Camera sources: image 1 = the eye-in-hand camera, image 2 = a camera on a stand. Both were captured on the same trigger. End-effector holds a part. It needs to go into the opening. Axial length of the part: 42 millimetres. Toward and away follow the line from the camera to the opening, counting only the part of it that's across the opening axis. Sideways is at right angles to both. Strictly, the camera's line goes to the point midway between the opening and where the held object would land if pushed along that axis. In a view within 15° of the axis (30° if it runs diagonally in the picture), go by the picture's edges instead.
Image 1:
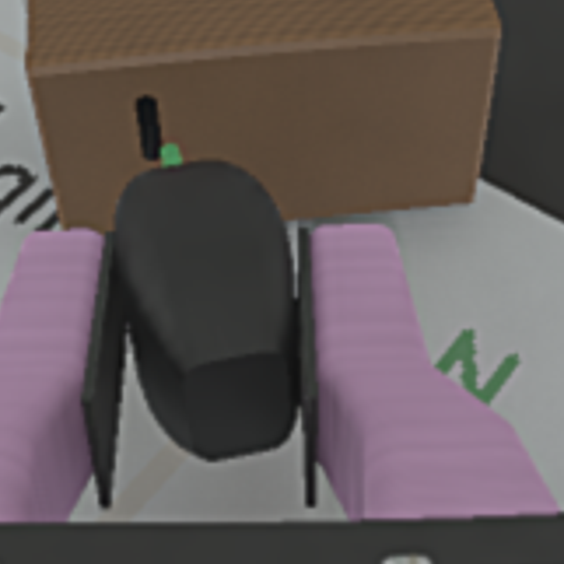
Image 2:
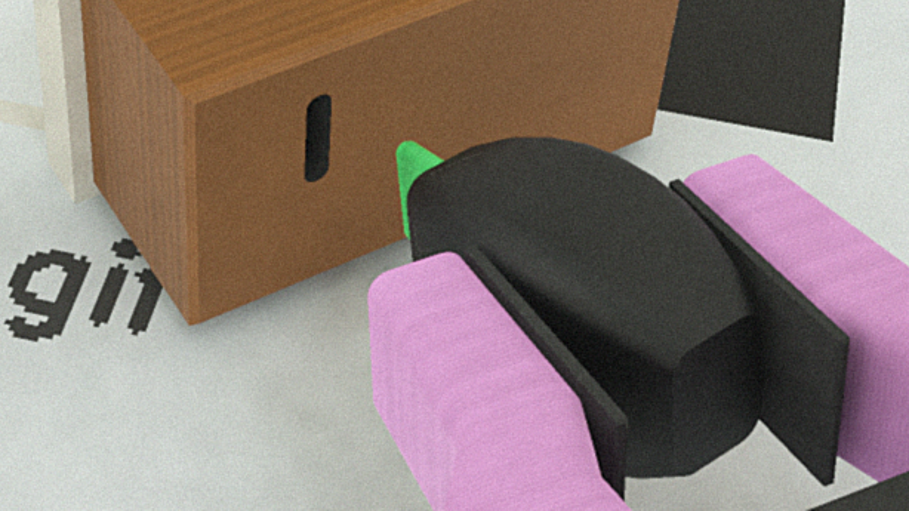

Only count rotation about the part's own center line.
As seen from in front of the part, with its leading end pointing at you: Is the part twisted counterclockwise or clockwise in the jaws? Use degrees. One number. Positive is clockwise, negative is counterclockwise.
2.7
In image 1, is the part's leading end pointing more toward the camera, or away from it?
Away
